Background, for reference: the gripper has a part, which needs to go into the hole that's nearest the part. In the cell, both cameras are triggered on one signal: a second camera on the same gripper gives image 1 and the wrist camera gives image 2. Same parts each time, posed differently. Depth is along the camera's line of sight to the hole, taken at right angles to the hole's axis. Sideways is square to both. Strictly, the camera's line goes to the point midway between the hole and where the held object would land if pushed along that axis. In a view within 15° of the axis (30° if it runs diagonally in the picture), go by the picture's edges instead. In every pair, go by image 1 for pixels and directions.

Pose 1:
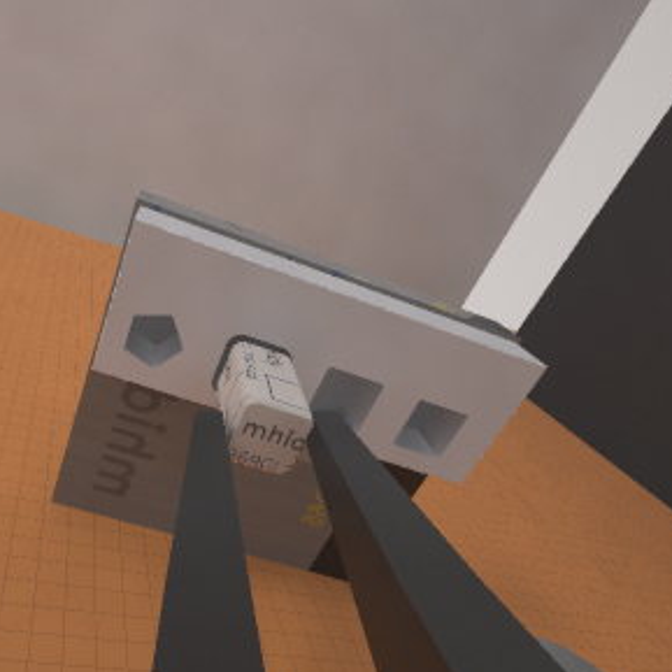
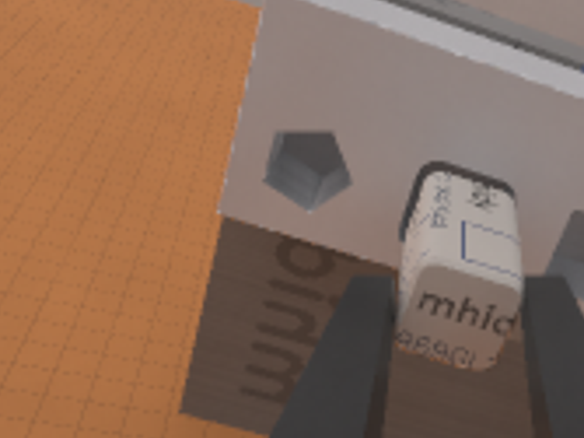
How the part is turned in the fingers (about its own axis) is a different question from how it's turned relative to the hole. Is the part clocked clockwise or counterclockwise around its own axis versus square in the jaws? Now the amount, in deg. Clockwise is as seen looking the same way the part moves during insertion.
19 degrees clockwise

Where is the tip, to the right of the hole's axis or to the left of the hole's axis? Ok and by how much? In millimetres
0.4 mm right

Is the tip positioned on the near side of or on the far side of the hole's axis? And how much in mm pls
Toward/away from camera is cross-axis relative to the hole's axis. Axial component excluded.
0.3 mm to the far side

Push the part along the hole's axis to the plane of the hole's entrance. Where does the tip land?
(252, 372)

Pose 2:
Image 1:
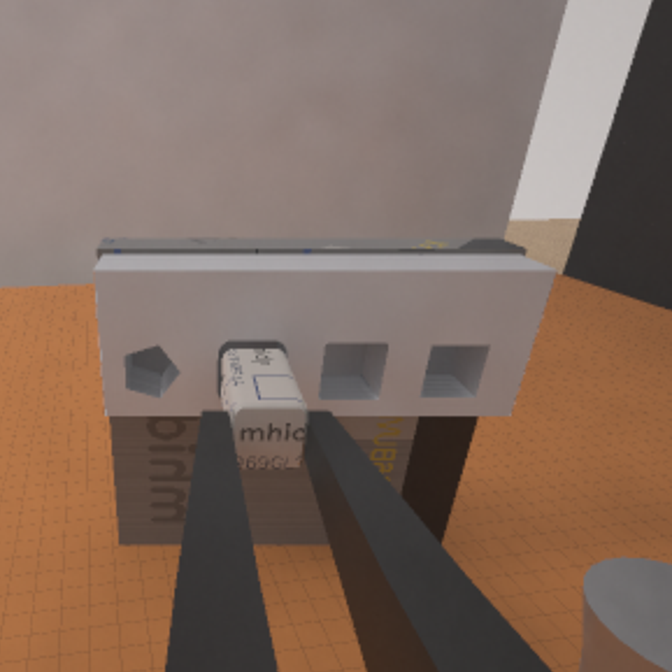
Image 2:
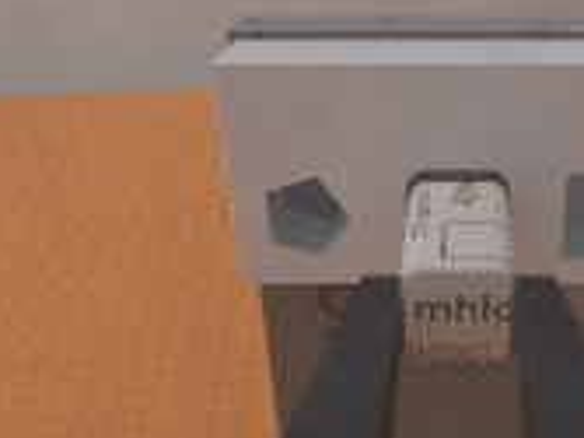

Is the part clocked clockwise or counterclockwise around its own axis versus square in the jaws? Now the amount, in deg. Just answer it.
0 degrees

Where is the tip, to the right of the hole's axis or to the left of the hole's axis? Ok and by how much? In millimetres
0.0 mm

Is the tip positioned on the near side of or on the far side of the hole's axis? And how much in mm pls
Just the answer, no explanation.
0.0 mm

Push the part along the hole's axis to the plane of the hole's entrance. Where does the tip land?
(251, 372)

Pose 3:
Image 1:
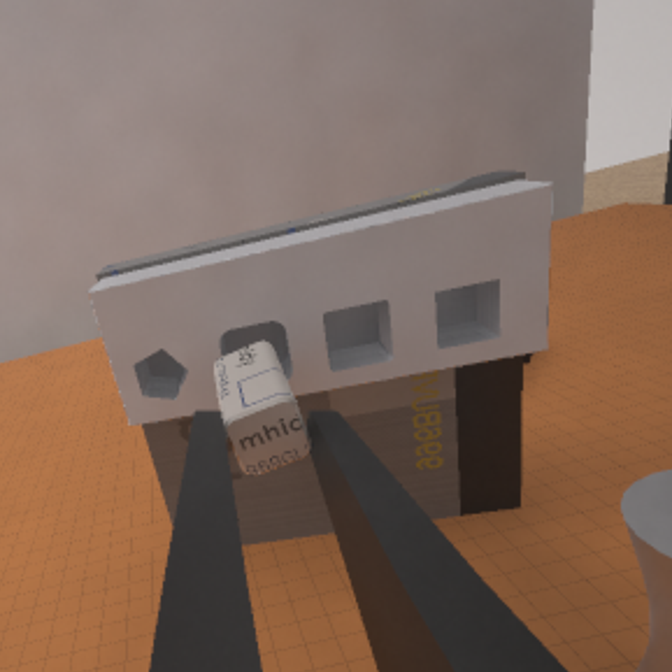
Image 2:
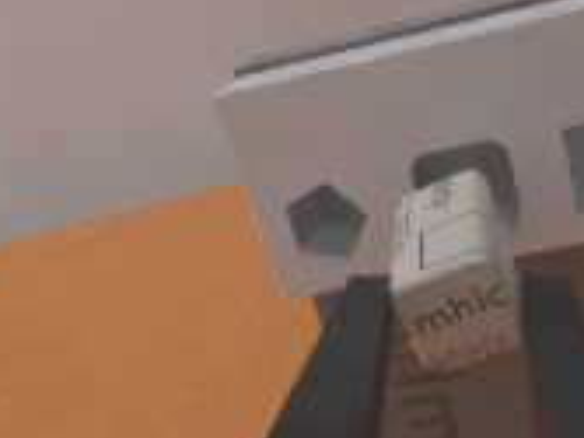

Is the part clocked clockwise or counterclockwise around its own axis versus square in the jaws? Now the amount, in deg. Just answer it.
24 degrees counterclockwise

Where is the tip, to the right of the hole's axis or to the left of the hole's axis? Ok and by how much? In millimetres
2.1 mm left

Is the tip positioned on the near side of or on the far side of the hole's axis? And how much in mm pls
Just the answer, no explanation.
2.6 mm to the far side

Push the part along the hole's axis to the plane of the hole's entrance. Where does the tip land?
(249, 366)

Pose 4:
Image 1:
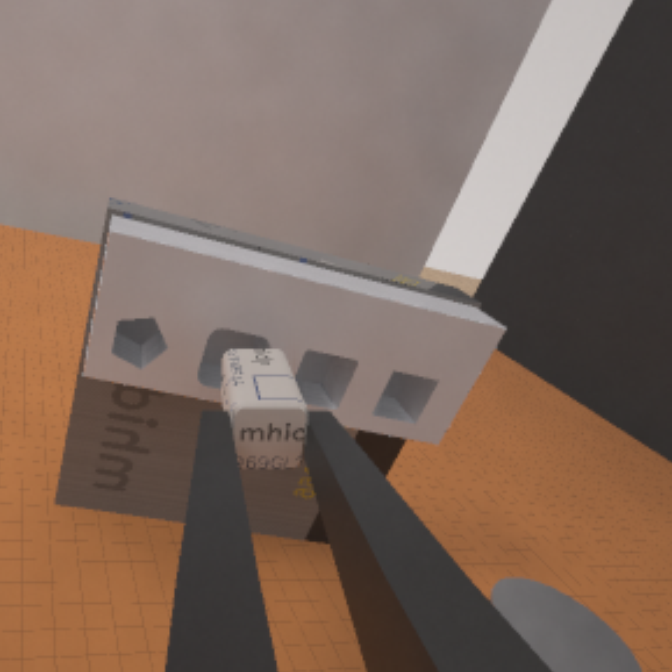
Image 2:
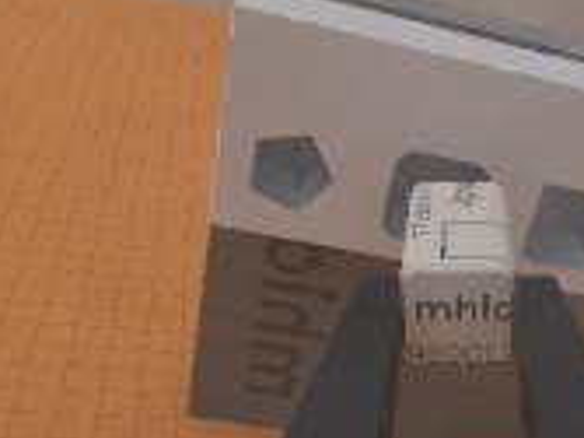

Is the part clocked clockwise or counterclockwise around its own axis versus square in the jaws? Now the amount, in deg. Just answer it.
0 degrees

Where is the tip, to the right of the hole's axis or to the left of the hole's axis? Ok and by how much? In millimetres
3.8 mm right

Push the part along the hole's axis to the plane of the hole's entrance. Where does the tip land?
(245, 358)
